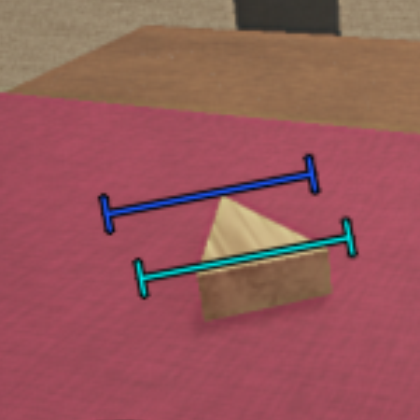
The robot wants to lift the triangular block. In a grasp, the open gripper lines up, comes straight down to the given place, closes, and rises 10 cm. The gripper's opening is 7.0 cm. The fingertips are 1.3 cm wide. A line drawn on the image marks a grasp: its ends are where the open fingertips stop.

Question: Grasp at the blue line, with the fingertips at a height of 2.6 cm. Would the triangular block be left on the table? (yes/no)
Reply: yes
